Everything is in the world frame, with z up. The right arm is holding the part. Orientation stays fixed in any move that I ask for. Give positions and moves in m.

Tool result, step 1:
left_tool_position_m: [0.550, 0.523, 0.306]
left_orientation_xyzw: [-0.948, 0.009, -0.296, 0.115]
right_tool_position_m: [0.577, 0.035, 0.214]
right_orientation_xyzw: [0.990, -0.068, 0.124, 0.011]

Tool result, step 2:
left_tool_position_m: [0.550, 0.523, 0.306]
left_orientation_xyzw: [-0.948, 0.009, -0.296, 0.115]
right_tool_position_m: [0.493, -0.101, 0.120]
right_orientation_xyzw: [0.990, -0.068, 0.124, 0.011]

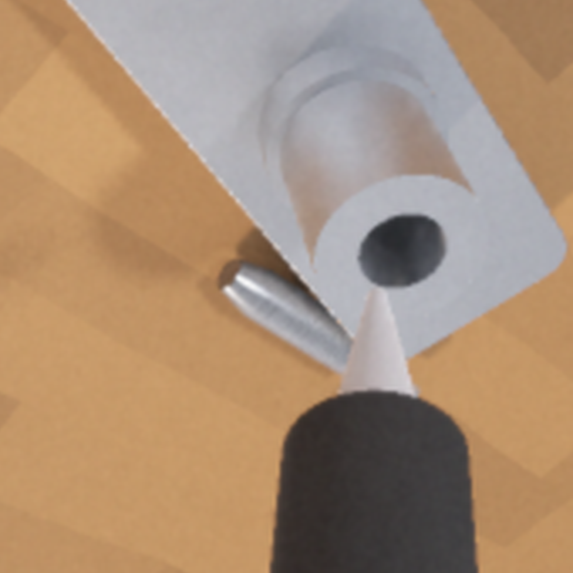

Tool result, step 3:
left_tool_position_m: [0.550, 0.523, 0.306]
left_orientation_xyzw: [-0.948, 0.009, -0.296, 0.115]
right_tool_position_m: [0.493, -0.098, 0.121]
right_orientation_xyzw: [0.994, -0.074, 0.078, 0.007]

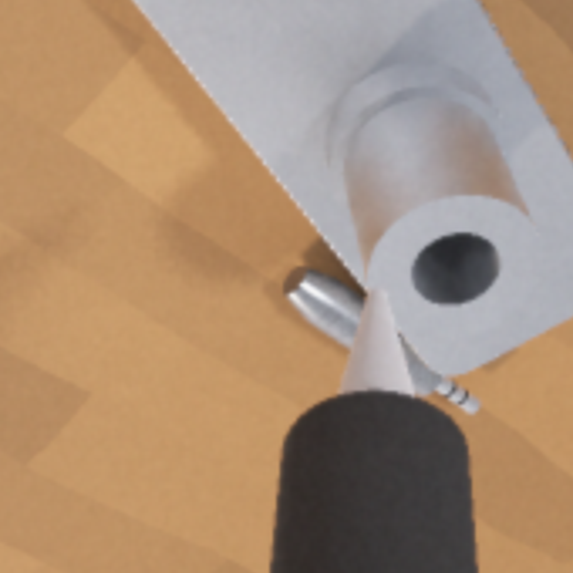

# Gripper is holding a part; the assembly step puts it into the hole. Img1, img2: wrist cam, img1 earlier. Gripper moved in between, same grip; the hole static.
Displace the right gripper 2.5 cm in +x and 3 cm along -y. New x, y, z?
[0.518, -0.128, 0.121]
